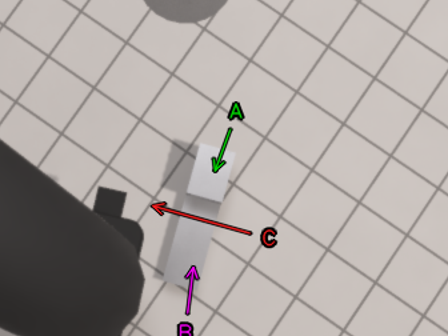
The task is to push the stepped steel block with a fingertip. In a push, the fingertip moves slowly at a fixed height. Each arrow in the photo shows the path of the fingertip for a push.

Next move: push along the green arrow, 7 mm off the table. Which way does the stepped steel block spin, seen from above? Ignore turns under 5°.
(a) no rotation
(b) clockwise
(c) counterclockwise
a
